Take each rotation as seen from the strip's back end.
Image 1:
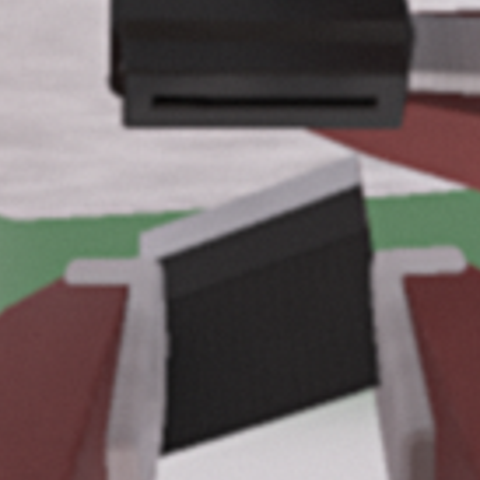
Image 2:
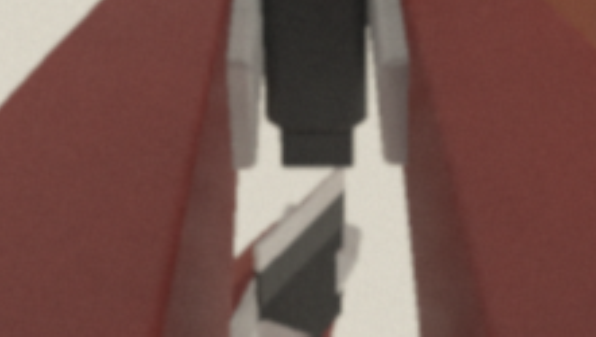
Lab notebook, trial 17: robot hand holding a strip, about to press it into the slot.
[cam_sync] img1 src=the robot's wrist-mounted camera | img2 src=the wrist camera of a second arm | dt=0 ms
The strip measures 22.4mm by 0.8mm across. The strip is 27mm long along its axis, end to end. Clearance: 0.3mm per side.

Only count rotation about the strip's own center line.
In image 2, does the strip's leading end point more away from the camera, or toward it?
Toward

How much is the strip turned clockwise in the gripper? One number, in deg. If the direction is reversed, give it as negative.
-23
